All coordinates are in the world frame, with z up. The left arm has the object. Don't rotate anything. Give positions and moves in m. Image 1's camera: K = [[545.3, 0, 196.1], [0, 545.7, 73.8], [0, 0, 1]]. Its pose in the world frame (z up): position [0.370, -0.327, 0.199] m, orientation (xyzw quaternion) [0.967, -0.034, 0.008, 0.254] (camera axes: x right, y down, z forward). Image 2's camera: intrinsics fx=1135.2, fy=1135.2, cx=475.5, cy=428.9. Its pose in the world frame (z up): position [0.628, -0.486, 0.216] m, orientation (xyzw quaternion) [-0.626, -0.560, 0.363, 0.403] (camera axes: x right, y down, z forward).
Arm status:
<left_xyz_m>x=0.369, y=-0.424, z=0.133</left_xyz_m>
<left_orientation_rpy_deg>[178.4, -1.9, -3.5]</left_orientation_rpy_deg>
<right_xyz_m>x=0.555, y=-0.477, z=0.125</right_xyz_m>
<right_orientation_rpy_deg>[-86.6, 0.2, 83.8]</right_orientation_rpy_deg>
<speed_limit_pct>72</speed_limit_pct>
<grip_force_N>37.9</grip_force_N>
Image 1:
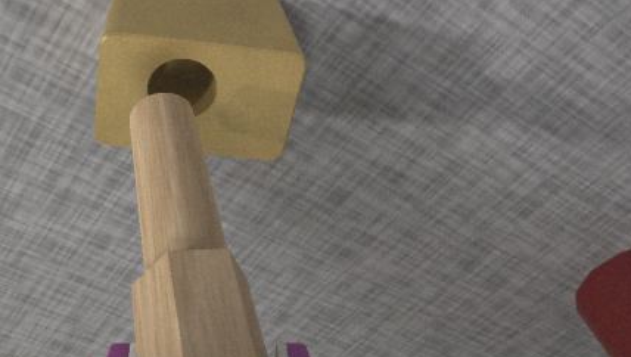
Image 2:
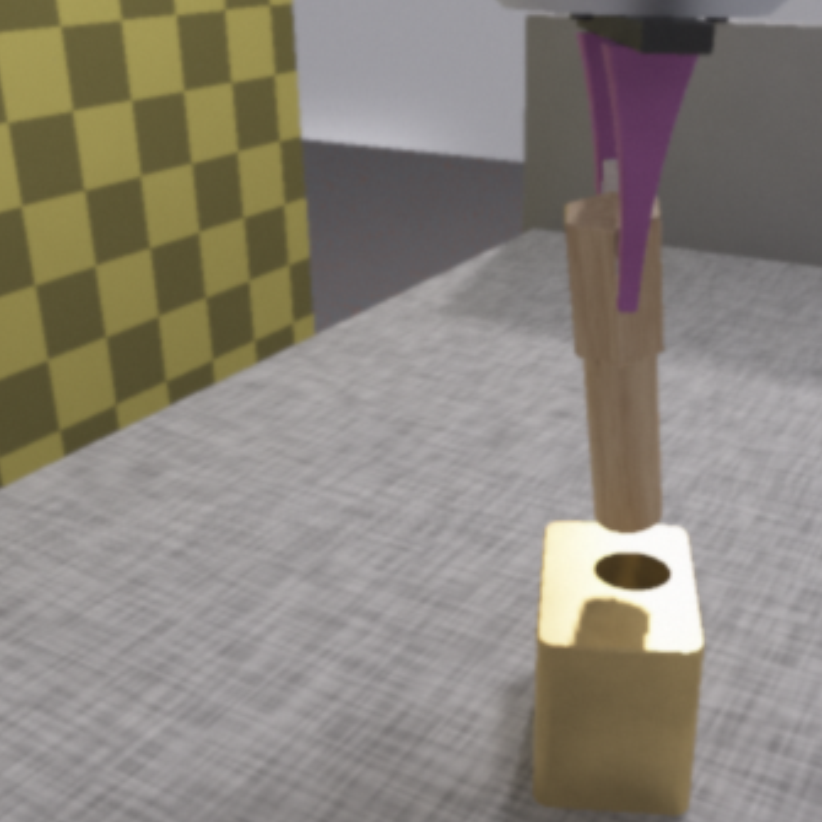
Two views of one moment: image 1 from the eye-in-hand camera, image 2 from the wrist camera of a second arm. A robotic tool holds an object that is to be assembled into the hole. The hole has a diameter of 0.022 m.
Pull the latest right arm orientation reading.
[-86.6, 0.2, 83.8]
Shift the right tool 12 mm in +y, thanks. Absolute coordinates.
x=0.555, y=-0.465, z=0.125
